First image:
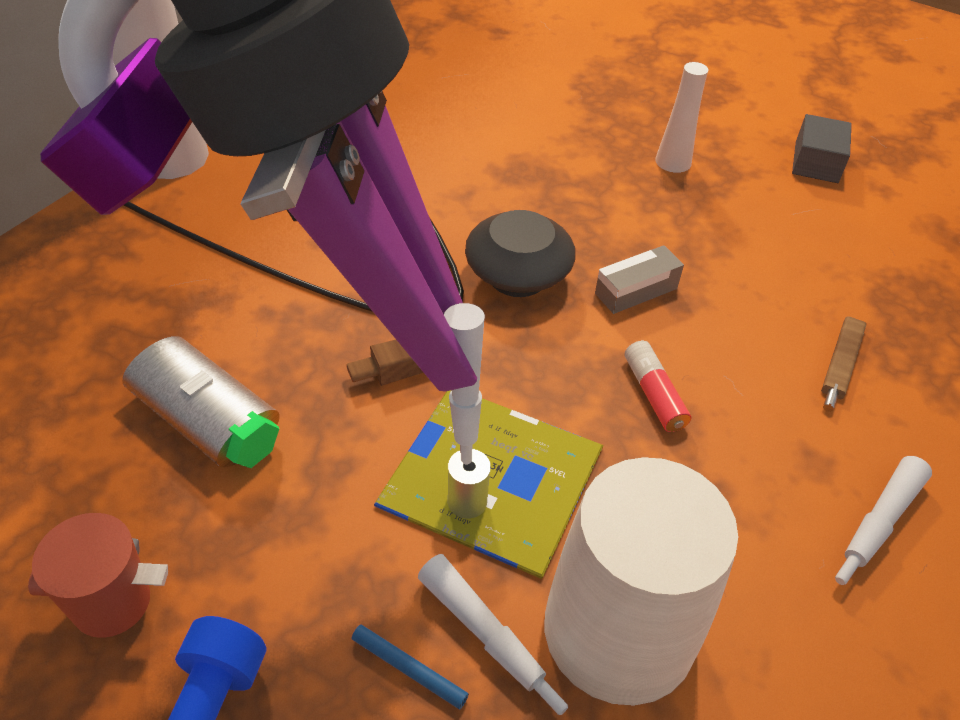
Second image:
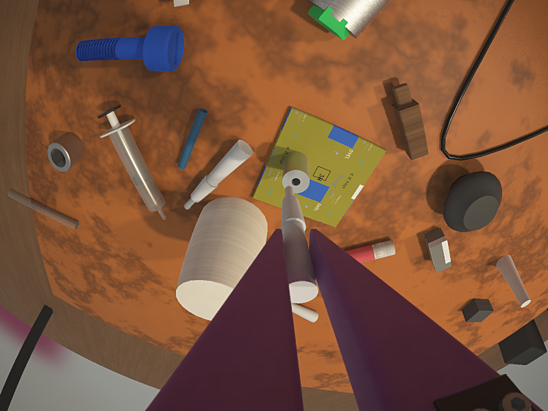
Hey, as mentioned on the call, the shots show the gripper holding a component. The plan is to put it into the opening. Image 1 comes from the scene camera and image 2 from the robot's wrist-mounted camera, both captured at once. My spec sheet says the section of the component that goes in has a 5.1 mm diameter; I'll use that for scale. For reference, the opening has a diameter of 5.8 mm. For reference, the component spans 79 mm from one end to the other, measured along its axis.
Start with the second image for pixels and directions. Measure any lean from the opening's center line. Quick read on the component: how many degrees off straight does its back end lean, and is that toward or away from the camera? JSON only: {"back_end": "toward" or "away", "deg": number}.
{"back_end": "toward", "deg": 2}

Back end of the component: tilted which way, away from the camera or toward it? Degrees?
Toward the camera, 2°

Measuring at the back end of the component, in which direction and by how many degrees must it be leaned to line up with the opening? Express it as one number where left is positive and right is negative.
+5°

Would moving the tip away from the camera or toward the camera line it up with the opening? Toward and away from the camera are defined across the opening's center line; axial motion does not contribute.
Away
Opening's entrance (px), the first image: (469, 466)
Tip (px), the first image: (466, 460)
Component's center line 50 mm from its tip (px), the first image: (465, 375)
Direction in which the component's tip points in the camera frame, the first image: [0.00, 0.72, 0.69]
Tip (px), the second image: (288, 188)
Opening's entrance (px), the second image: (295, 181)
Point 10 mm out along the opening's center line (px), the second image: (295, 190)
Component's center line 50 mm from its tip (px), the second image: (295, 243)
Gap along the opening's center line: 10 mm
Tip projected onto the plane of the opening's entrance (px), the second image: (289, 180)
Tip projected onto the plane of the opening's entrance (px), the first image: (465, 474)
